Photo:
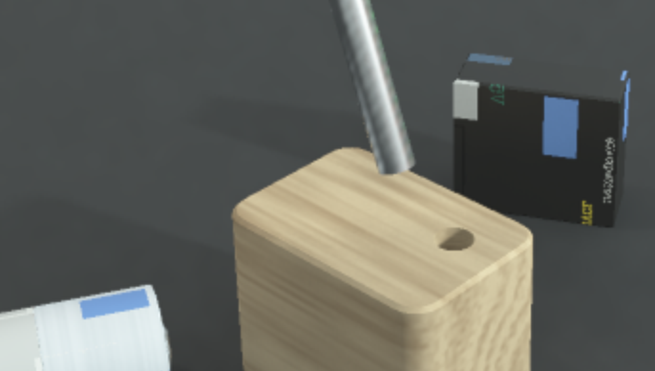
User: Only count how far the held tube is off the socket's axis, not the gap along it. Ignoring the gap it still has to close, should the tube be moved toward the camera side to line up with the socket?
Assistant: No
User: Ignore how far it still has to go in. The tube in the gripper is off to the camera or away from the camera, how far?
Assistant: To the camera, 9.1 mm.
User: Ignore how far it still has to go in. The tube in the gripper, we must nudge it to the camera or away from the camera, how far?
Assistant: Away from the camera, 9.1 mm.
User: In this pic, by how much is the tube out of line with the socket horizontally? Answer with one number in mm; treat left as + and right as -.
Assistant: +10.6 mm
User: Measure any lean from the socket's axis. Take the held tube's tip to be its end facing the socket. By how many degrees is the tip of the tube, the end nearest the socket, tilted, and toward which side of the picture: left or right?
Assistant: 14° to the right
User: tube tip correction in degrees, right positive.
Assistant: -14
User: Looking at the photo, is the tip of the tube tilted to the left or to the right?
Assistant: To the right.
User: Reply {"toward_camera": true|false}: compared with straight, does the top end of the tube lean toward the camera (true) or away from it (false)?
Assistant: {"toward_camera": false}
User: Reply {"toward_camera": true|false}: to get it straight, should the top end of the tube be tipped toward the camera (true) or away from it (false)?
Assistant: {"toward_camera": true}
